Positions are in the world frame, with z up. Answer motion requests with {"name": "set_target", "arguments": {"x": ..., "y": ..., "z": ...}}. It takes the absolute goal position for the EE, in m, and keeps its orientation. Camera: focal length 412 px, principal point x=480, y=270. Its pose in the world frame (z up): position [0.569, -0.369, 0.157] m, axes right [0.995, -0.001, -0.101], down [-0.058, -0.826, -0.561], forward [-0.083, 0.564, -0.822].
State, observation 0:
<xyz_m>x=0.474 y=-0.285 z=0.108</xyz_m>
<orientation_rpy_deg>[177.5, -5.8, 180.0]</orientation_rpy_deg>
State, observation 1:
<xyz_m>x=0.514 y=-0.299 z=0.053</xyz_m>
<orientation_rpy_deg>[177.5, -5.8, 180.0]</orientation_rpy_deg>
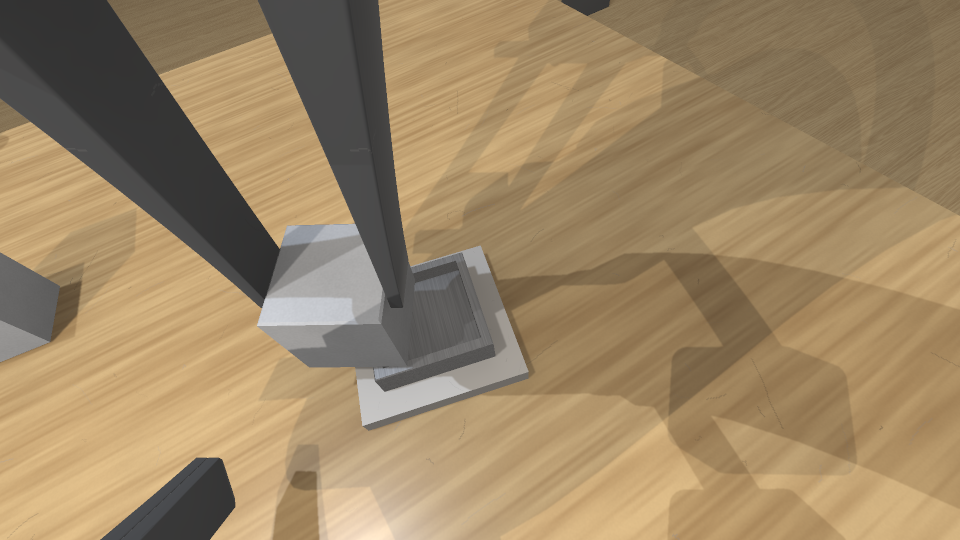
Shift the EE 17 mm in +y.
{"name": "set_target", "arguments": {"x": 0.514, "y": -0.282, "z": 0.053}}

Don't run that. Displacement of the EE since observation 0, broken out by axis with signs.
x=0.040 y=-0.014 z=-0.055

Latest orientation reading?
[177.5, -5.8, 180.0]

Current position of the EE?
x=0.514 y=-0.299 z=0.053
